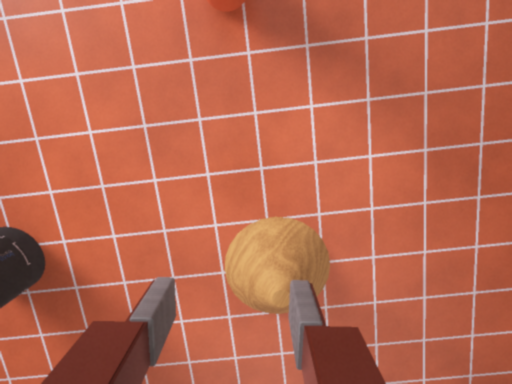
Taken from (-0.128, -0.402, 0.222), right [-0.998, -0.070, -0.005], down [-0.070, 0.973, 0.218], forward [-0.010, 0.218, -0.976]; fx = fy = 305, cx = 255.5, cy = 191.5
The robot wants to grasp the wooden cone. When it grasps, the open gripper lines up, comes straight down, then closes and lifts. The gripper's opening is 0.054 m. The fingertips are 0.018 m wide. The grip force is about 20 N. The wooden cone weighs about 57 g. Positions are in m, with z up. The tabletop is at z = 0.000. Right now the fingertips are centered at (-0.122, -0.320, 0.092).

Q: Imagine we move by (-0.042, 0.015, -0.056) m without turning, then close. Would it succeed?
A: No.
